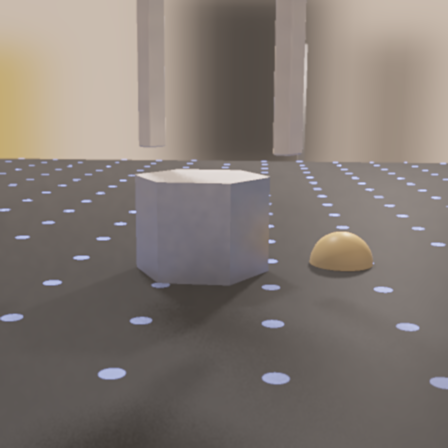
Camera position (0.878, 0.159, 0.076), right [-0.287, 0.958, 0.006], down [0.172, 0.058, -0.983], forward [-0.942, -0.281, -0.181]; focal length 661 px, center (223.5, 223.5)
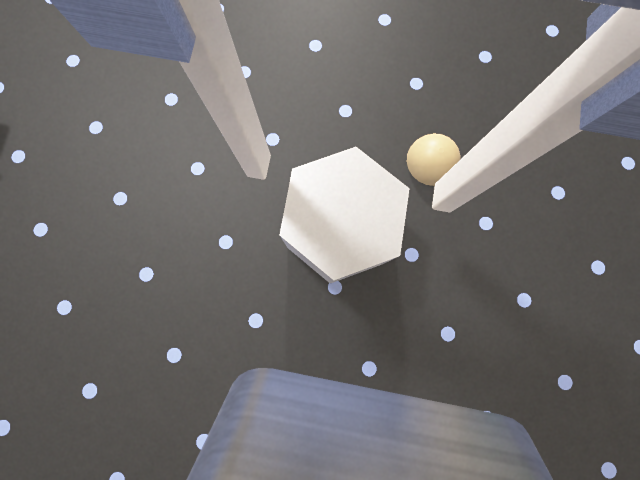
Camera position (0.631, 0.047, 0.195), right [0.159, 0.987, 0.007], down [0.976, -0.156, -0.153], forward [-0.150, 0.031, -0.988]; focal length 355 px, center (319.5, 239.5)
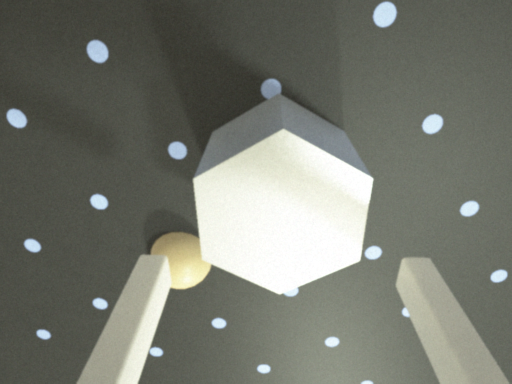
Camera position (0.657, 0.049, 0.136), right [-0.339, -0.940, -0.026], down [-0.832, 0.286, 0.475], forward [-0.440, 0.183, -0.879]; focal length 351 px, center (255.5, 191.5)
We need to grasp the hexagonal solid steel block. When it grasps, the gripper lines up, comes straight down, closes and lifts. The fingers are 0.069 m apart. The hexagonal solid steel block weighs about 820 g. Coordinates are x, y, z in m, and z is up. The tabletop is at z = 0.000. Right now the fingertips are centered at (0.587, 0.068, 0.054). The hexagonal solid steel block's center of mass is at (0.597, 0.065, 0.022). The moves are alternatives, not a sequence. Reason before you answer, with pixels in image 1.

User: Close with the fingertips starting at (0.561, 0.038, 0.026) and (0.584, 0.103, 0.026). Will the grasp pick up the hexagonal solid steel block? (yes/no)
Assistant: Open fingertips: (175, 200) and (290, 214)
Their height above the table: 0.026 m
Way in: clear.
The fingers overlap it by 0.018 m from their tips.
They meet a corner or a slope.
That's too steep for friction to hold.
Answer: no

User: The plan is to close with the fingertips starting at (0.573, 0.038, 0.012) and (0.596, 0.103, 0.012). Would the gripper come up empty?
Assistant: Open fingertips: (166, 230) and (283, 248)
Their height above the table: 0.012 m
Way in: clear.
The fingers overlap it by 0.031 m from their tips.
Width at the pads: 0.052 m
Once gripped, the pads press on it head-on.
Weight: about 820 g
Center of mass: (201, 222), 0.014 m horizontally from the middle of where it's gripped
The pads can hold that.
Answer: No.

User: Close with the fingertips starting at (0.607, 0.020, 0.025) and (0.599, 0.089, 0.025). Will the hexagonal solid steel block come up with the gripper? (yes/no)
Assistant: Open fingertips: (102, 213) and (251, 219)
Their height above the table: 0.025 m
Way in: a finger hits the hexagonal solid steel block at (267, 177).
Answer: no

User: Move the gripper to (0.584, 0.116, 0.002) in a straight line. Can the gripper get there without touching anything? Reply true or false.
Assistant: Path of the gripper's tip: (215, 150) to (315, 266)
Height above the table: 0.054 m to 0.002 m
After 0.015 m, a finger hits the hexagonal solid steel block at (178, 169).
Answer: false

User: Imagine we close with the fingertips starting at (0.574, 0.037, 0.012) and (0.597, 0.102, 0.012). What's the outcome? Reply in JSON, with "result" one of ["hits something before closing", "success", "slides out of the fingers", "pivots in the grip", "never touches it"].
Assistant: Open fingertips: (163, 230) and (281, 248)
Their height above the table: 0.012 m
Way in: clear.
The fingers overlap it by 0.031 m from their tips.
Width at the pads: 0.052 m
Once gripped, the pads press on it head-on.
Weight: about 820 g
Center of mass: (201, 222), 0.013 m horizontally from the middle of where it's gripped
The pads can hold that.
Answer: {"result": "success"}

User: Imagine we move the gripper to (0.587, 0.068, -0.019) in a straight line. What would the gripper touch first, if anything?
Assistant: Path of the gripper's tip: (215, 150) to (214, 303)
Height above the table: 0.054 m to -0.019 m
After 0.055 m, a finger hits the table at (142, 255).
Answer: The table
